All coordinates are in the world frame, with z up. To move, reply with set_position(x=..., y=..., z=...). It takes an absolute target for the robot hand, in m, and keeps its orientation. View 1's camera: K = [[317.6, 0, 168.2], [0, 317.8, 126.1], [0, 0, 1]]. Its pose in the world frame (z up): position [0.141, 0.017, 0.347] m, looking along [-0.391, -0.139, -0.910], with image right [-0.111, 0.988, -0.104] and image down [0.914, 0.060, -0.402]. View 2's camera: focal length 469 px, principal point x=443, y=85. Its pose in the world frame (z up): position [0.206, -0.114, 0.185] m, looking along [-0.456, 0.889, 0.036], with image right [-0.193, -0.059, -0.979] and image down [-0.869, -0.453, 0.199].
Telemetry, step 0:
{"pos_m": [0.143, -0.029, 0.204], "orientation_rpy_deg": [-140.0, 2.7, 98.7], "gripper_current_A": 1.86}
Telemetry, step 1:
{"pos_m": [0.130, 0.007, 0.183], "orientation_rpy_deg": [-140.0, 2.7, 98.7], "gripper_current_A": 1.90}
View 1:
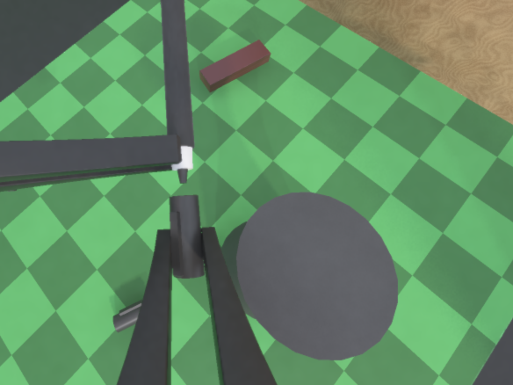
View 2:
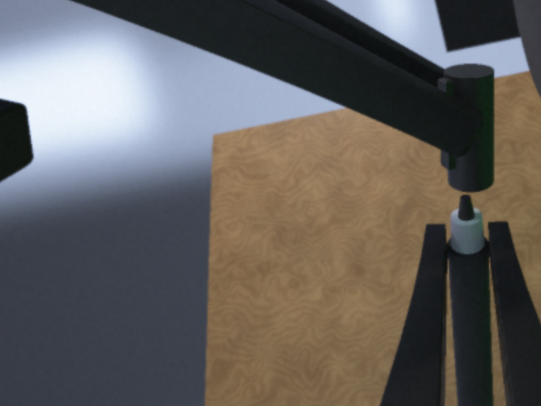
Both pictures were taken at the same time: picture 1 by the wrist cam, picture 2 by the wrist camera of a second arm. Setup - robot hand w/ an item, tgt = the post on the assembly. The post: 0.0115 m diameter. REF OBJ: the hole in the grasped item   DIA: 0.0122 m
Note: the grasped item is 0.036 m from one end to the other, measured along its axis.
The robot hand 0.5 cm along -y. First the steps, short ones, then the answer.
Now at [0.130, 0.007, 0.183]
Move by [0.000, -0.005, 0.000]
x: 0.130 + 0.000 = 0.130
y: 0.007 - 0.005 = 0.002
z: 0.183 + 0.000 = 0.183
=> set_position(x=0.130, y=0.002, z=0.183)
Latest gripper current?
1.90 A
